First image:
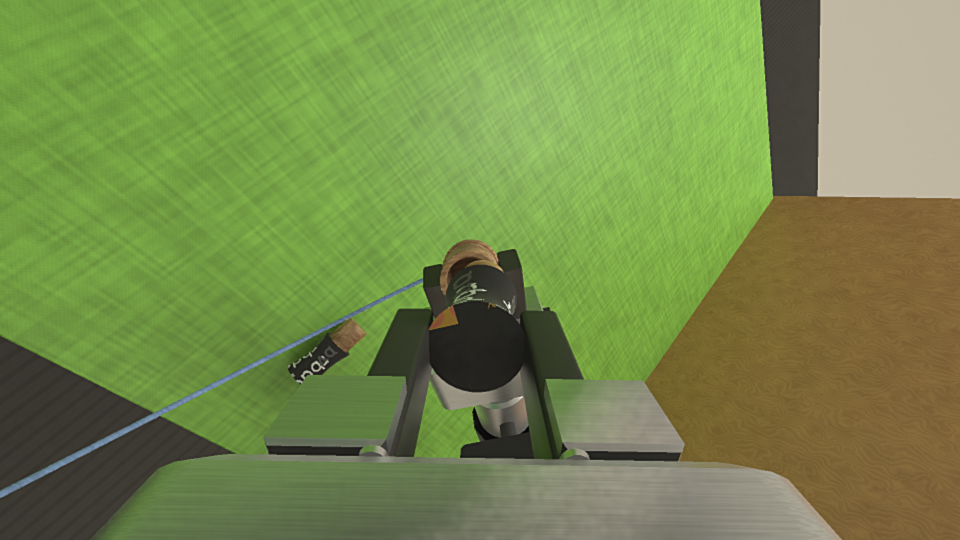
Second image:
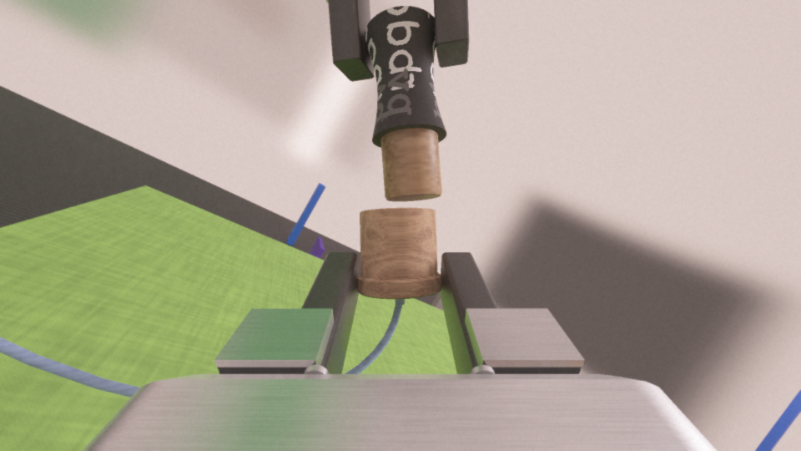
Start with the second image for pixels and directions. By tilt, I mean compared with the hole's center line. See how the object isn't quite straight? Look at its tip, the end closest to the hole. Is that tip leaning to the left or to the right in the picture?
Right

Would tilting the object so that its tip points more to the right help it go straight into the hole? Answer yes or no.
no

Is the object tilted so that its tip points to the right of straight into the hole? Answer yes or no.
yes

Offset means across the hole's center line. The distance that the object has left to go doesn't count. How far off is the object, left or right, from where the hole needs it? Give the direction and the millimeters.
7.3 mm right
